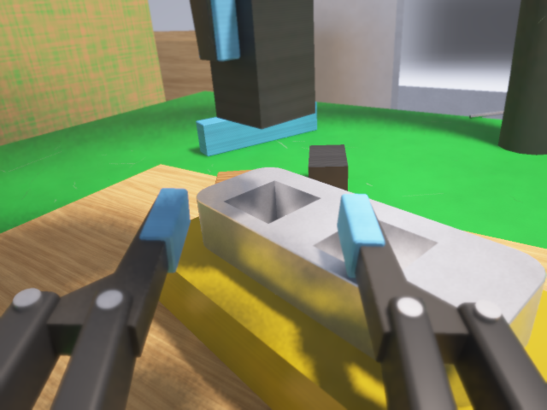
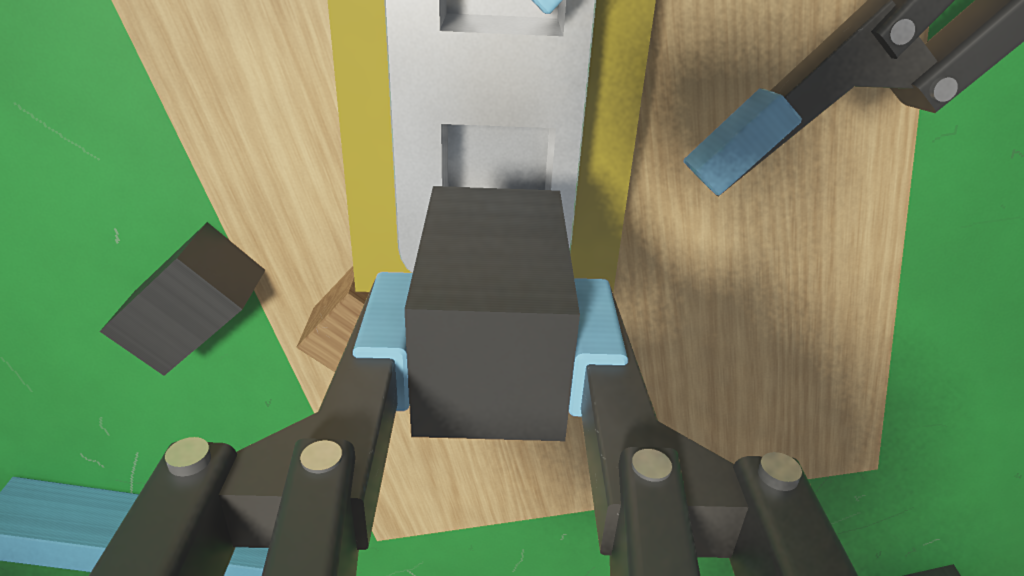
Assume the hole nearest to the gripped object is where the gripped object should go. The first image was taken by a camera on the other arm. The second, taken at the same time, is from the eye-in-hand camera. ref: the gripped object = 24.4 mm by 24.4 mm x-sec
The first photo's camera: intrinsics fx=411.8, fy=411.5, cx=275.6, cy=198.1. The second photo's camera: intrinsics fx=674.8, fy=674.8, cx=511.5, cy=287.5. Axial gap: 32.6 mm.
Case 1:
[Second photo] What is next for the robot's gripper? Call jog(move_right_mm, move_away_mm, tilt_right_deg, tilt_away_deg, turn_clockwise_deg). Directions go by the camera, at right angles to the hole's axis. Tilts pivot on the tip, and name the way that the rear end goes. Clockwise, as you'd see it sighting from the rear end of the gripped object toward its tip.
jog(0.0, 0.0, 0, 0, 0)

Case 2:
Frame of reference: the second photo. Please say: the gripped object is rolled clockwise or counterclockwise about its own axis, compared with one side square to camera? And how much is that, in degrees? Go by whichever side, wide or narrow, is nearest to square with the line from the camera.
0.1° counterclockwise
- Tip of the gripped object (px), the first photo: (265, 115)
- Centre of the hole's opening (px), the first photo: (271, 199)
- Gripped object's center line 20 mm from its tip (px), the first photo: (261, 54)
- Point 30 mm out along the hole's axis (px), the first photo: (266, 122)
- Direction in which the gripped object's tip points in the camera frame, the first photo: [0.06, 0.90, 0.43]
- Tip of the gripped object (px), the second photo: (494, 244)
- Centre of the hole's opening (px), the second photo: (496, 179)
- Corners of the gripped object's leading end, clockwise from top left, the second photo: (432, 185), (560, 190), (550, 297), (435, 293)
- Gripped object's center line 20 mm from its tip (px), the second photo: (493, 298)
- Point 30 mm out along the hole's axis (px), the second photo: (495, 238)
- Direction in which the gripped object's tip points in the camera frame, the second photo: [-0.01, -0.53, 0.85]
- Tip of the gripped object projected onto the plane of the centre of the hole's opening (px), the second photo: (496, 179)
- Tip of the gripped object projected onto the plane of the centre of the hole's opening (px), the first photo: (271, 199)
